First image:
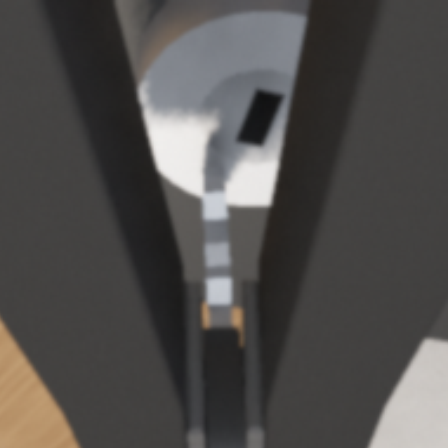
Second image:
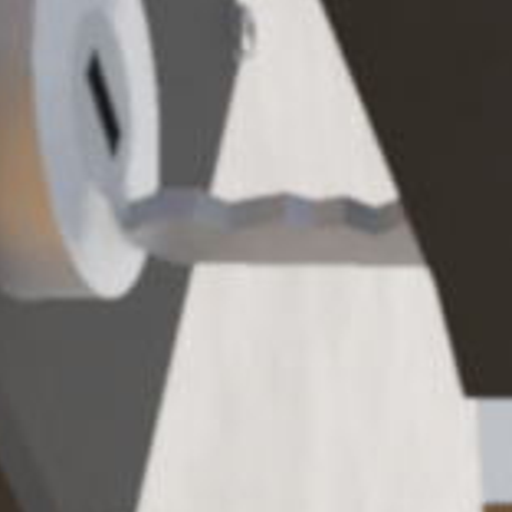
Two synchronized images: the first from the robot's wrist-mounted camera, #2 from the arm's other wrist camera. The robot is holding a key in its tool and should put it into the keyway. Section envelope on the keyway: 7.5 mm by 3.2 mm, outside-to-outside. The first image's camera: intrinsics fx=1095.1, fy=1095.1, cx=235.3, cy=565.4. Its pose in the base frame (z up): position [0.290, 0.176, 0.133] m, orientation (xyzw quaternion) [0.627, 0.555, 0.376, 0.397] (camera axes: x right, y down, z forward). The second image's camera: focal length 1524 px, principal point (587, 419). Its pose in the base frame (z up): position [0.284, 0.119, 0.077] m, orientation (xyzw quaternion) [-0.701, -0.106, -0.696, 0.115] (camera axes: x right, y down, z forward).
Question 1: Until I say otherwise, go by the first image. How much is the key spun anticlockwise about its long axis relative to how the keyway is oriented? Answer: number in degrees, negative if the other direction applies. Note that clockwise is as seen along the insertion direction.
17
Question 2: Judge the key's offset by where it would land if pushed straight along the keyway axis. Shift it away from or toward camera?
Toward
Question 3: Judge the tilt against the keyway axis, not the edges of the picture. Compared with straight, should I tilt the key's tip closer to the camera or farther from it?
Farther from the camera.
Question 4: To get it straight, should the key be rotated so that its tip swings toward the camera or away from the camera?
Away from the camera
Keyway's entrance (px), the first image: (259, 118)
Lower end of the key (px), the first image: (213, 172)
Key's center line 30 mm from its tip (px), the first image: (224, 414)
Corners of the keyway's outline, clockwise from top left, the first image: (256, 87), (285, 94), (262, 147), (234, 141)
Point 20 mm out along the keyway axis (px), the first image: (267, 271)
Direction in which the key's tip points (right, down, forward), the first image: [-0.05, -0.95, 0.32]
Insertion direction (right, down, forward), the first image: [-0.03, -0.92, 0.40]
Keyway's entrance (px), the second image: (103, 105)
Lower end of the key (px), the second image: (129, 224)
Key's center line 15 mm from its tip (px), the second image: (340, 228)
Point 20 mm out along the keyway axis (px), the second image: (393, 100)
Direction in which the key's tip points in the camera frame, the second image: [-1.00, -0.01, -0.08]
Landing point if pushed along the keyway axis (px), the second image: (126, 224)
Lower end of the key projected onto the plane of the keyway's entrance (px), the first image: (213, 170)
